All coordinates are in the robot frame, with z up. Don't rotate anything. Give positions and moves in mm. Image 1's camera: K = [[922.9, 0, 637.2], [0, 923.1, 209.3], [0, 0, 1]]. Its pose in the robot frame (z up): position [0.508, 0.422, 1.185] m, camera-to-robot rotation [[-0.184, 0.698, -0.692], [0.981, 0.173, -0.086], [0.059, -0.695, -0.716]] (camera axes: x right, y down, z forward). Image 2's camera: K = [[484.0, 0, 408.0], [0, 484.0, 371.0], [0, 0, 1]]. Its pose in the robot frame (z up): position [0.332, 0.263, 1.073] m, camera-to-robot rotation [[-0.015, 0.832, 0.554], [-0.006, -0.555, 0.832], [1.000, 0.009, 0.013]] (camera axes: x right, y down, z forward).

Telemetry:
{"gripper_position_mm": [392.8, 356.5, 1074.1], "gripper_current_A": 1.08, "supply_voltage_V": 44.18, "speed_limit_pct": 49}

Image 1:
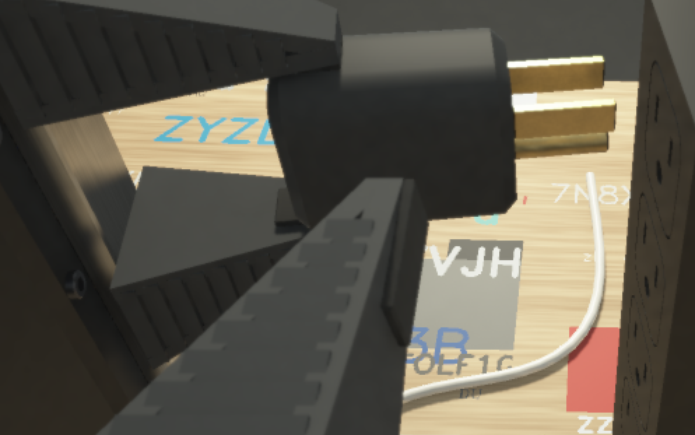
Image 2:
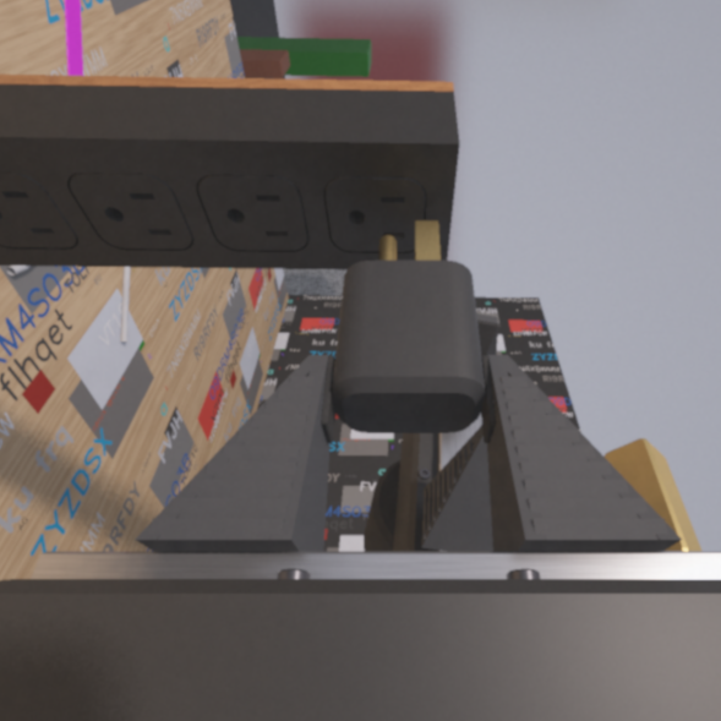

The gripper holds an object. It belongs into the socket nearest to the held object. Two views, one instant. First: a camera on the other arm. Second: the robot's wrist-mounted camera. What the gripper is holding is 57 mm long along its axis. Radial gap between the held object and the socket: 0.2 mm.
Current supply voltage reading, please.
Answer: 44.18 V
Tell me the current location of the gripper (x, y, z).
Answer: [392.8, 356.5, 1074.1]
